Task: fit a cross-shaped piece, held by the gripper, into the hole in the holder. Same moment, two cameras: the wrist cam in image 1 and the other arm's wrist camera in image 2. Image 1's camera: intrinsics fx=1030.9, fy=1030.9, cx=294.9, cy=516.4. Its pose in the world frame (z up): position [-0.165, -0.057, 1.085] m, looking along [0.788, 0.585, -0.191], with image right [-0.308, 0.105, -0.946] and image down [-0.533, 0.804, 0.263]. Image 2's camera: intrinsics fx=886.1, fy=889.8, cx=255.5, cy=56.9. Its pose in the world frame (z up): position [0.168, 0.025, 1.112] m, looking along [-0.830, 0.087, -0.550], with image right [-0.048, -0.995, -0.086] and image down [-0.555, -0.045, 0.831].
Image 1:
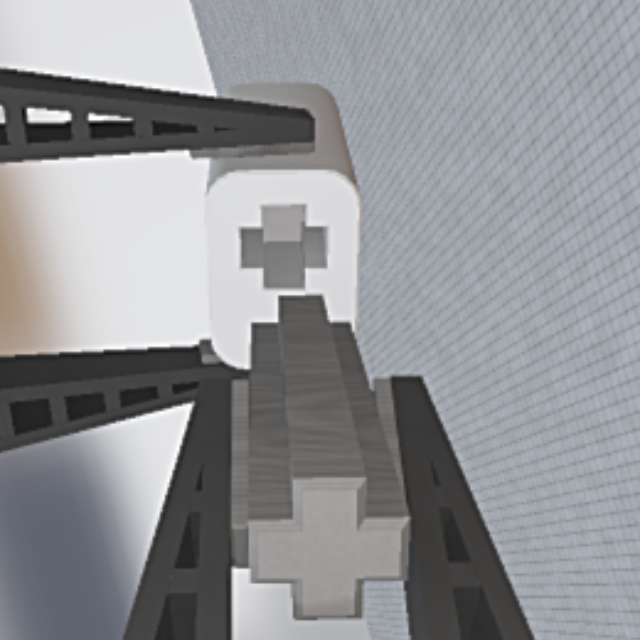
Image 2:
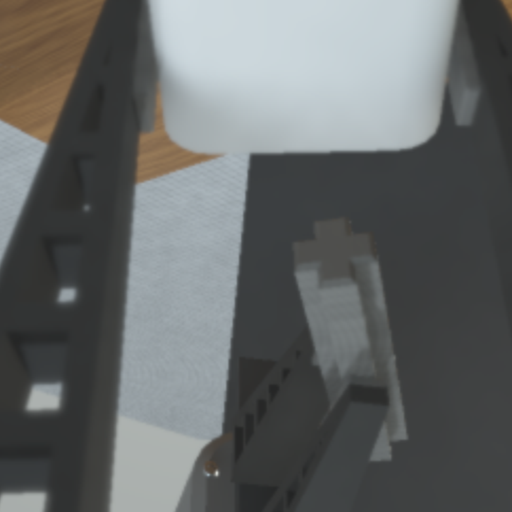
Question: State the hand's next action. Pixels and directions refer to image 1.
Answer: Tilt the cross-shaped piece's back end 10 deg away from the camera, pivoting on its leading end. Shift the cross-shaped piece 1.8 mm left and 1.5 mm away from the camera. Then guide it straight in.
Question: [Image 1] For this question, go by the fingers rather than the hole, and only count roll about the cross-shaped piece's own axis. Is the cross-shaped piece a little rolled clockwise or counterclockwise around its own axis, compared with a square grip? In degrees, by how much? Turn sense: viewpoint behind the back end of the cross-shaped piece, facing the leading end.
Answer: 0 deg
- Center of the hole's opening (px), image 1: (284, 248)
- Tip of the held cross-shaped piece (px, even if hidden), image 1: (300, 342)
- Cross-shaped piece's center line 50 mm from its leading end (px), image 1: (315, 452)
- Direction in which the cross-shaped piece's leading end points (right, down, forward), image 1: [-0.03, -0.44, 0.90]
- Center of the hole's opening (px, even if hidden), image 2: (334, 83)
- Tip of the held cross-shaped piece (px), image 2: (333, 248)
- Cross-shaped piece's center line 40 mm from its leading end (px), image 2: (356, 352)
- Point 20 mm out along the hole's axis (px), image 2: (330, 163)
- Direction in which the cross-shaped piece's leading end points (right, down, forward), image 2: [-0.19, -0.75, -0.64]
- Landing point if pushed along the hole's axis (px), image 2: (343, 76)
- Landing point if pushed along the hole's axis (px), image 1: (292, 241)
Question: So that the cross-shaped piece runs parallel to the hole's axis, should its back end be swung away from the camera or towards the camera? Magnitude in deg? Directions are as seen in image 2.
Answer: Towards, 1 deg
